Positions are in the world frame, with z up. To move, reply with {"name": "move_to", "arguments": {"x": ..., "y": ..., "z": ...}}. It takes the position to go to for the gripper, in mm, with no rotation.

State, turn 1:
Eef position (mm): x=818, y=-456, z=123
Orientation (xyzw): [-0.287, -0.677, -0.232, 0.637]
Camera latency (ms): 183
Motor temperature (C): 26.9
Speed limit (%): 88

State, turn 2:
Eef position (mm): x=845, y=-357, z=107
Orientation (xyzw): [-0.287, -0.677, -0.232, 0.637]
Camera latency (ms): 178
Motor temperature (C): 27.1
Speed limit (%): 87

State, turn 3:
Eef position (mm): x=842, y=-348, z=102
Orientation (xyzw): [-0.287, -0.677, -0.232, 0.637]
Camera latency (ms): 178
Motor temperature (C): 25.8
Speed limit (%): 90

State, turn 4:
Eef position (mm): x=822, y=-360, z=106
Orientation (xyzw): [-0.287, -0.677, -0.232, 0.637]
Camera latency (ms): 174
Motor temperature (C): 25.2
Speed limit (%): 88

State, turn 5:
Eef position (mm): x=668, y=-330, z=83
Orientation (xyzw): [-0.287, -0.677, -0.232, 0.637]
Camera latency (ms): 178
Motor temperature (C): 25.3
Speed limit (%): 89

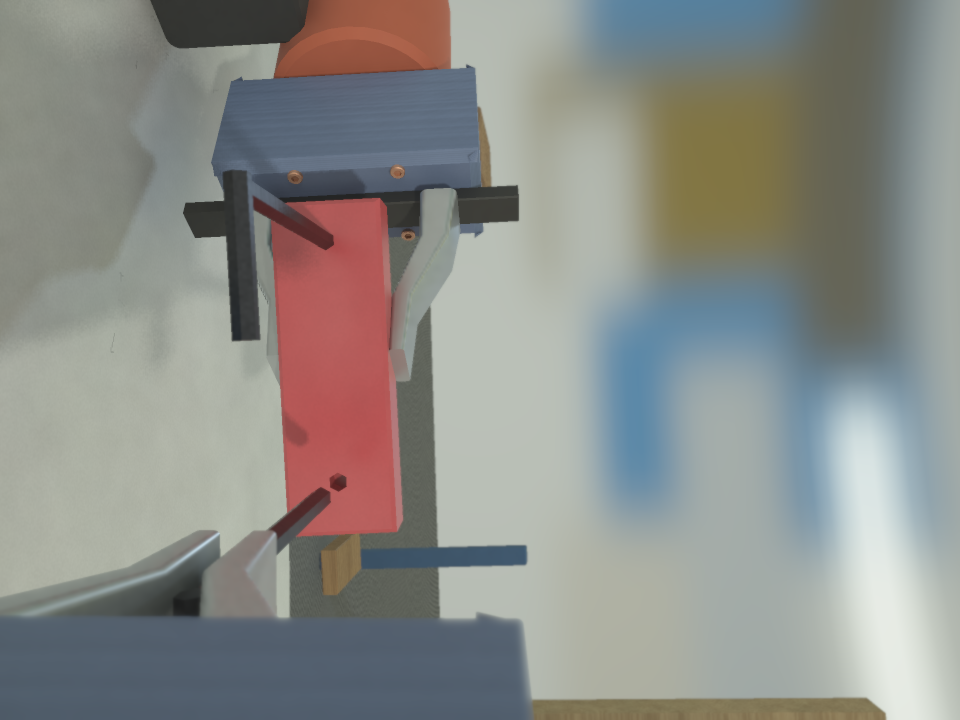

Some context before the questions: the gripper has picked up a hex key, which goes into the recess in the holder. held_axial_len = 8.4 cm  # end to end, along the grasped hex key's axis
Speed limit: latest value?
89%
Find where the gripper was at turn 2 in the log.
x=845, y=-357, z=107
